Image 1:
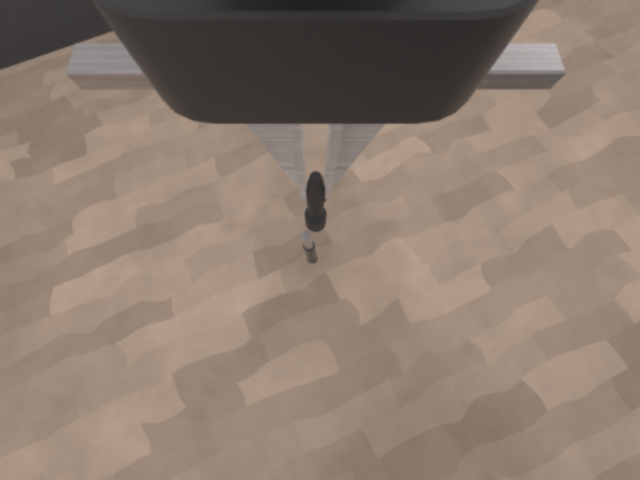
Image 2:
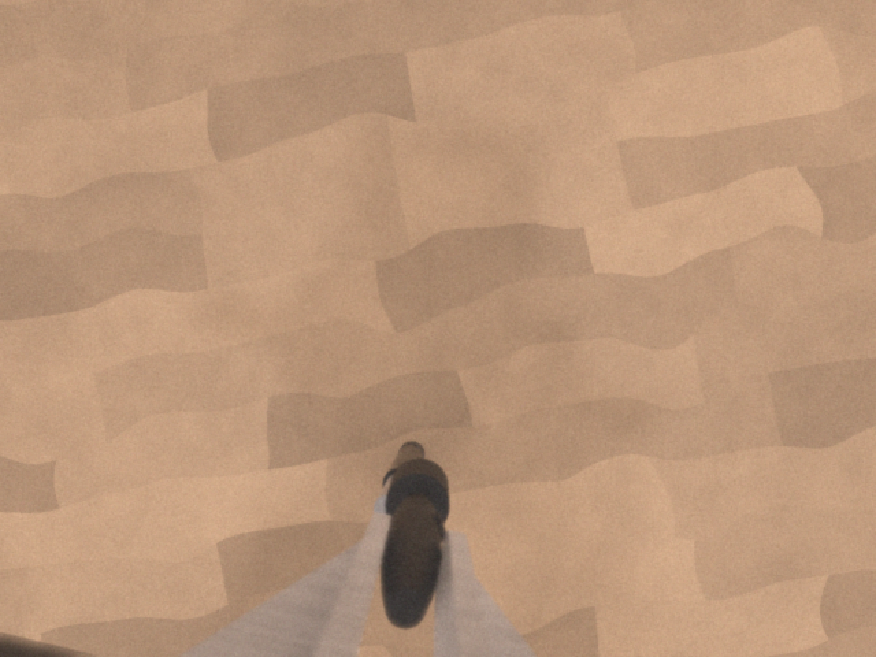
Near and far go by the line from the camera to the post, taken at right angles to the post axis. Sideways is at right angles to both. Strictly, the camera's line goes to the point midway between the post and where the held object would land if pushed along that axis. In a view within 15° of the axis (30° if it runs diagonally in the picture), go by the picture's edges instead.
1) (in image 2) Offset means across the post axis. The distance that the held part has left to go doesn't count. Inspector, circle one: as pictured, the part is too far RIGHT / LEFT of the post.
Right
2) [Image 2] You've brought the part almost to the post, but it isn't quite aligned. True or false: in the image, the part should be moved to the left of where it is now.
True
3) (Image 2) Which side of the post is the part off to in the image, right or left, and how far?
Right, 5.8 mm
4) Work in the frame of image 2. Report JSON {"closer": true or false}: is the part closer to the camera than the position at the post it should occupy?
{"closer": true}
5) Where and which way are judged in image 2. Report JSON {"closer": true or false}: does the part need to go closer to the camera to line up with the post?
{"closer": false}
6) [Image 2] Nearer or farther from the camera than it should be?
nearer
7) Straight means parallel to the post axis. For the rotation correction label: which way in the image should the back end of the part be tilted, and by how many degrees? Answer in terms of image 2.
Left, 3°
